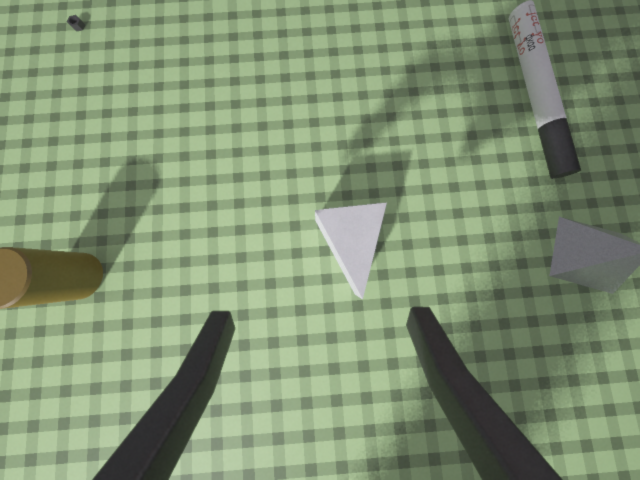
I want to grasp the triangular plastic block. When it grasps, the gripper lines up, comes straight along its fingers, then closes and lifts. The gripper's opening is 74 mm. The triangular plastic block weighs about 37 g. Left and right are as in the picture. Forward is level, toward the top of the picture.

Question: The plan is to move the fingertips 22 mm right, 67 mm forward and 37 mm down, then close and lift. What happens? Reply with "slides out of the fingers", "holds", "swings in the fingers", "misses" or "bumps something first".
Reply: misses

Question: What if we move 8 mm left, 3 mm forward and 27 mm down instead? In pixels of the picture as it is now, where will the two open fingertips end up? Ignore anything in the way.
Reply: [237, 304] and [374, 301]
